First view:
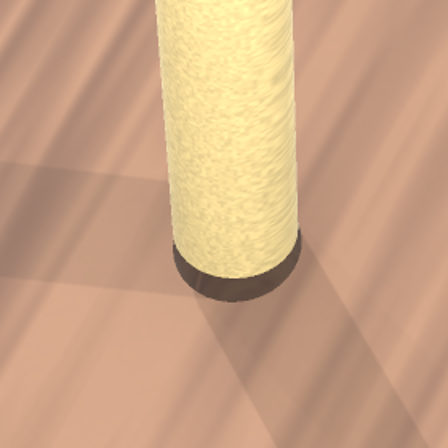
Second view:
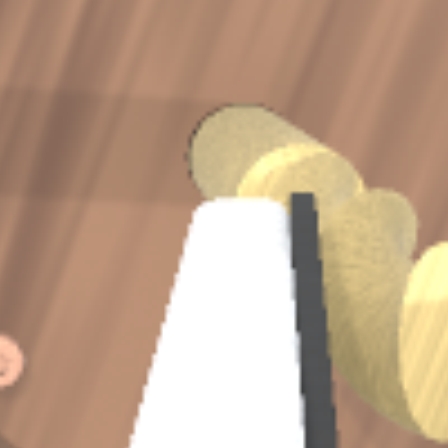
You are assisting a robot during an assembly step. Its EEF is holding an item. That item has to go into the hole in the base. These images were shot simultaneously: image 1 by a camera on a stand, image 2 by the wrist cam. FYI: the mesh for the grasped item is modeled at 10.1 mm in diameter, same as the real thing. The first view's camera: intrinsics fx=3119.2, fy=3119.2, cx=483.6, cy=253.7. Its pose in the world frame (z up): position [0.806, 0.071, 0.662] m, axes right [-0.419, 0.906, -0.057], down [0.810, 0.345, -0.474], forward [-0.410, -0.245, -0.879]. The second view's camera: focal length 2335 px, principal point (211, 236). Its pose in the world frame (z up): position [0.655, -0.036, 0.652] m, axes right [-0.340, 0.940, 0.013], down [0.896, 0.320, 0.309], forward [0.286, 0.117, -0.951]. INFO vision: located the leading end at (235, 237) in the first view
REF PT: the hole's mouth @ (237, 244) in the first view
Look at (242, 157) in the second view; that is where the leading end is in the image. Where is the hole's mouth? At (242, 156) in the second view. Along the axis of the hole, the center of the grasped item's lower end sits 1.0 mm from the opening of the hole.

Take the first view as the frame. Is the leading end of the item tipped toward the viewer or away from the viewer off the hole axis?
Toward

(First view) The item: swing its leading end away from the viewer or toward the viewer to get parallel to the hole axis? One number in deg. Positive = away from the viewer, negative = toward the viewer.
+9

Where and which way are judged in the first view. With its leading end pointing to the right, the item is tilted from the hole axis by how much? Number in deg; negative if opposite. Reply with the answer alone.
-8
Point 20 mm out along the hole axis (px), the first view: (203, 118)
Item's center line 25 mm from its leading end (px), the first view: (225, 25)
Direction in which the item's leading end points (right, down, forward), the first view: [-0.03, 0.63, 0.78]
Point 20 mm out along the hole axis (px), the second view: (248, 220)
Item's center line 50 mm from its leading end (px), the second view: (309, 218)
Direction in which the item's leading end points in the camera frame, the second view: [-0.08, -0.12, 0.99]
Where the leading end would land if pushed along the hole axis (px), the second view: (242, 154)
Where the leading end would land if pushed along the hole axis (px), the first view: (237, 242)
